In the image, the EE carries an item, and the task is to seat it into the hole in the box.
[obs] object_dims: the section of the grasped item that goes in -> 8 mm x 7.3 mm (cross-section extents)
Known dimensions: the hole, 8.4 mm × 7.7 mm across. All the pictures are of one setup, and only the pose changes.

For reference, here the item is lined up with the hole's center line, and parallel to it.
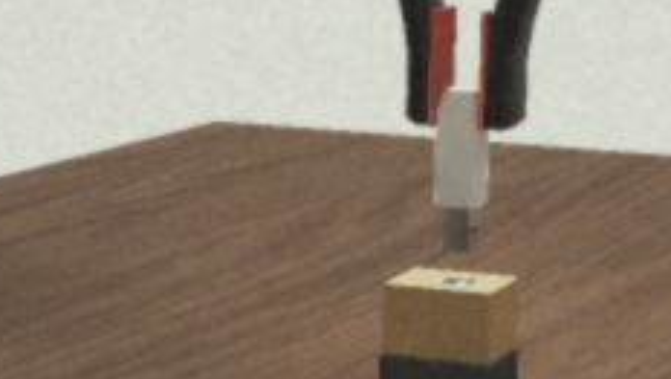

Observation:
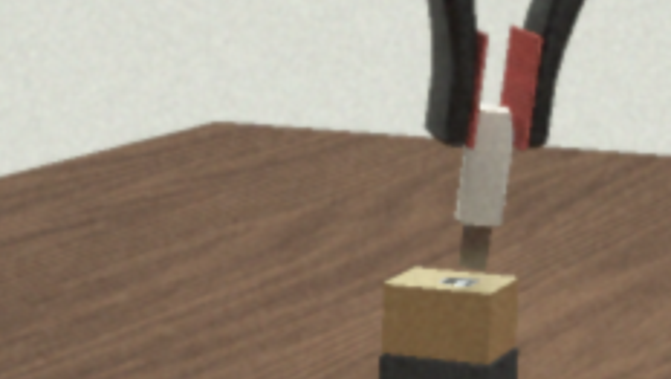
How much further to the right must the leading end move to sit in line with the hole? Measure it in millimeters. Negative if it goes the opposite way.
-3.4
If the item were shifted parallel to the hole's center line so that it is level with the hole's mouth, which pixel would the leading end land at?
x=472, y=275

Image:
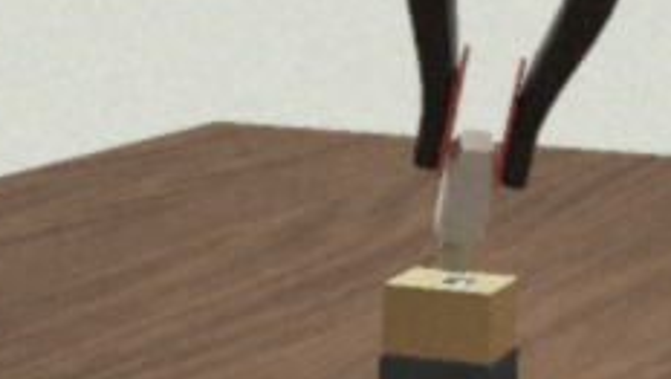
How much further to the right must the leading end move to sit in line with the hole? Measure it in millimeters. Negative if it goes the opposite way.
2.1
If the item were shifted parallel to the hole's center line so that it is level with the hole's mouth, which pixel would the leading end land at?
x=450, y=280

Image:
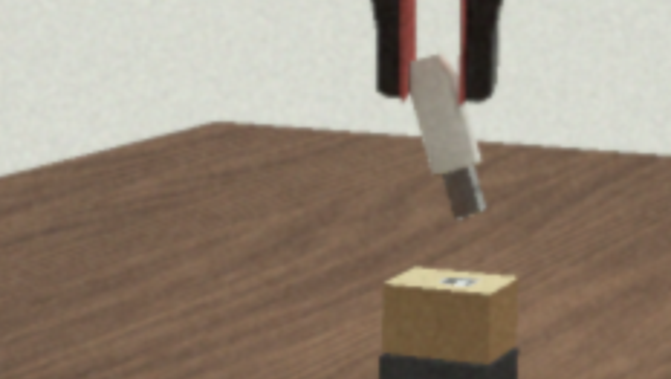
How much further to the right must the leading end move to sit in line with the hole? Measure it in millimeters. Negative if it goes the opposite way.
-2.4
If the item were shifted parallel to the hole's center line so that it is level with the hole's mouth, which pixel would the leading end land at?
x=467, y=281
